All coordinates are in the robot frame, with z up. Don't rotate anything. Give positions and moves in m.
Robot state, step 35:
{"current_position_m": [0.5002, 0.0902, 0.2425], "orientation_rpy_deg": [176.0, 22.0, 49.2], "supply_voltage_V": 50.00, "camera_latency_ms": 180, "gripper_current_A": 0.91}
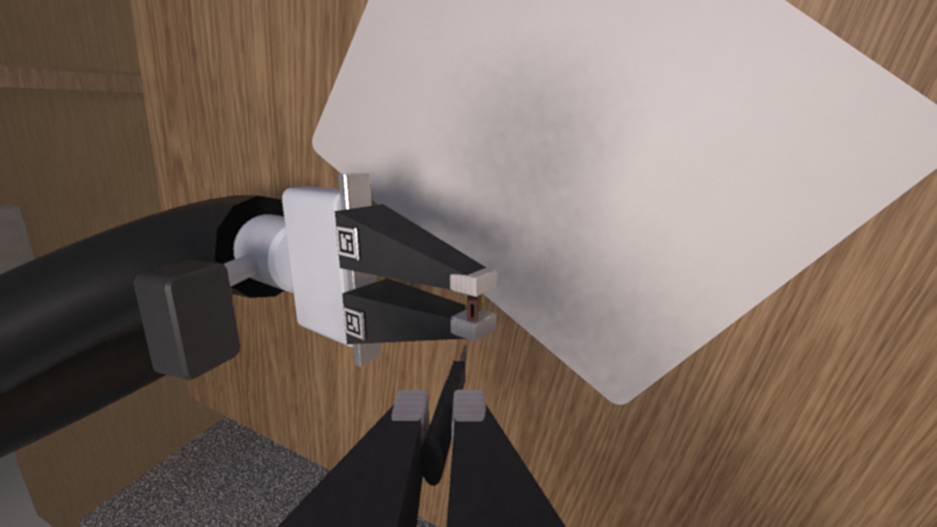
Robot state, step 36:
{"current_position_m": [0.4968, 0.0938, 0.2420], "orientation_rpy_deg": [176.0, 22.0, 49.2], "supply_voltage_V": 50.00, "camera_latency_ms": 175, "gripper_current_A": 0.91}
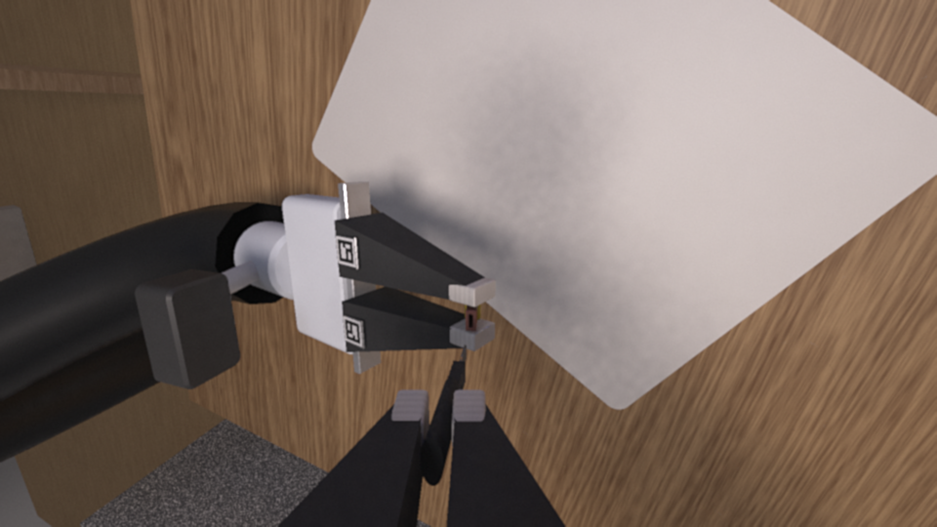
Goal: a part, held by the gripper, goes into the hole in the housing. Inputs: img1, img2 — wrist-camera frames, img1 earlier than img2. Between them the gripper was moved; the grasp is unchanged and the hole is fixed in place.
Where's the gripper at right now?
[0.4968, 0.0938, 0.2420]
